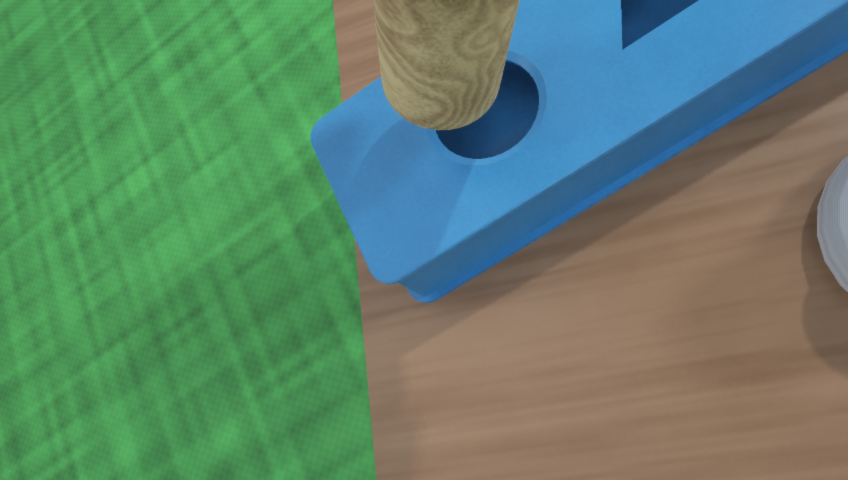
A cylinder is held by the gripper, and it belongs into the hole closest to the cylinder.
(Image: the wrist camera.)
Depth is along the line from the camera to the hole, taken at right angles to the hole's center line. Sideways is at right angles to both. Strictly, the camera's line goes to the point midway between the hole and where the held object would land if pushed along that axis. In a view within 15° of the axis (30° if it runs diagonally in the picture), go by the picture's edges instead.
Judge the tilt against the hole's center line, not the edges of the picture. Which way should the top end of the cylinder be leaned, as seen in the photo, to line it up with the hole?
Left
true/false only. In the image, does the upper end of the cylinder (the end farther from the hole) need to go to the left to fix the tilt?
true
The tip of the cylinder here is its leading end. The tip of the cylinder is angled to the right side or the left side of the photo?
It is angled to the left side.
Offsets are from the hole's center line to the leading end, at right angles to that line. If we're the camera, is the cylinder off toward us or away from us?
away from us
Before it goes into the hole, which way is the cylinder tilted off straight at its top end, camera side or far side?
Camera side
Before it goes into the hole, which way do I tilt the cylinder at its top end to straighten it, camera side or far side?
Far side
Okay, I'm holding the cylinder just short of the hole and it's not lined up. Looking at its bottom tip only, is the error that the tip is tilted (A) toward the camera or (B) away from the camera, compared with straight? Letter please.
B
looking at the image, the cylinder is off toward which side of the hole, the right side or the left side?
the left side
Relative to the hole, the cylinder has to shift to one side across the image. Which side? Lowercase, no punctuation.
right
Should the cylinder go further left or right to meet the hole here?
right
